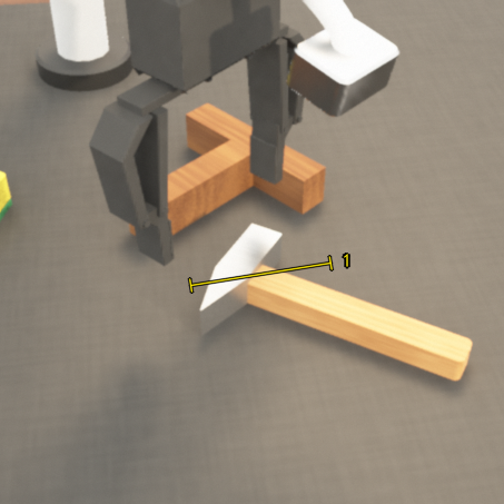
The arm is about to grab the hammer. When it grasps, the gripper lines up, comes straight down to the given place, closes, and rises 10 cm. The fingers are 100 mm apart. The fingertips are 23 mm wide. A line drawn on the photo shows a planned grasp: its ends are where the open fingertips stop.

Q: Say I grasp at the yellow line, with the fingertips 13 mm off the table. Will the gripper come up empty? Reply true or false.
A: false
